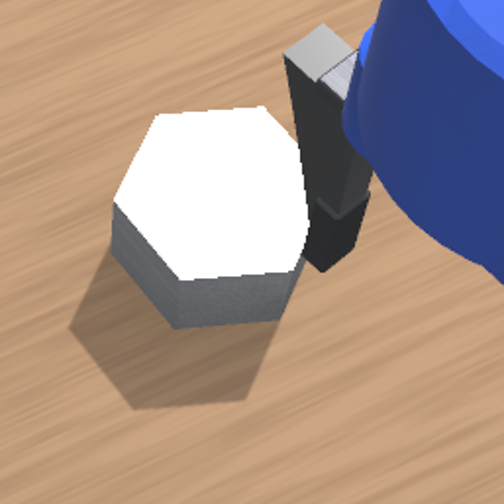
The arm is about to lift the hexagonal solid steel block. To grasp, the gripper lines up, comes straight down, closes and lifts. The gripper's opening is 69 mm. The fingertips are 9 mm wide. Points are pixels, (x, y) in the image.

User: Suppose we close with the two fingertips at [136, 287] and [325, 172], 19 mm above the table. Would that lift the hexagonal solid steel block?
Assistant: Yes.
